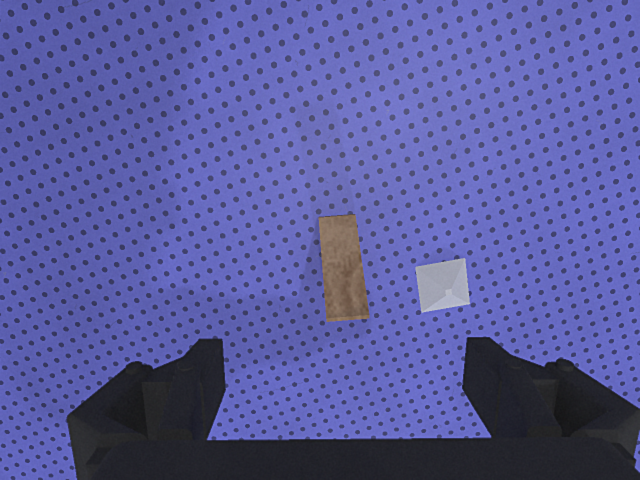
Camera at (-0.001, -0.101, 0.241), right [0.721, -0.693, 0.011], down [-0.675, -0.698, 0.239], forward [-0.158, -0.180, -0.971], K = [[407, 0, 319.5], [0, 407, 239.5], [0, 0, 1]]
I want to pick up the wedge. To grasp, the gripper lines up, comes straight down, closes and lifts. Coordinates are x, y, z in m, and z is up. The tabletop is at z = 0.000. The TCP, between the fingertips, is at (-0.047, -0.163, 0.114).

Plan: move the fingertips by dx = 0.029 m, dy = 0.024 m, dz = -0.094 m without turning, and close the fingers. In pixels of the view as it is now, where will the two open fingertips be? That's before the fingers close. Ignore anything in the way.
(265, 212) and (417, 211)

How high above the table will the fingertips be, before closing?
0.020 m

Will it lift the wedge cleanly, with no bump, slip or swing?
No

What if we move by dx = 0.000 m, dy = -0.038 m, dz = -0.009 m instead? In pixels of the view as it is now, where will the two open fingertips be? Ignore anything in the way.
(300, 415) and (516, 413)

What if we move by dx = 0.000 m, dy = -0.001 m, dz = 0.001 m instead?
(226, 368) and (467, 367)

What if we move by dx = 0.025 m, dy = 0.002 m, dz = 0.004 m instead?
(268, 321) and (522, 320)
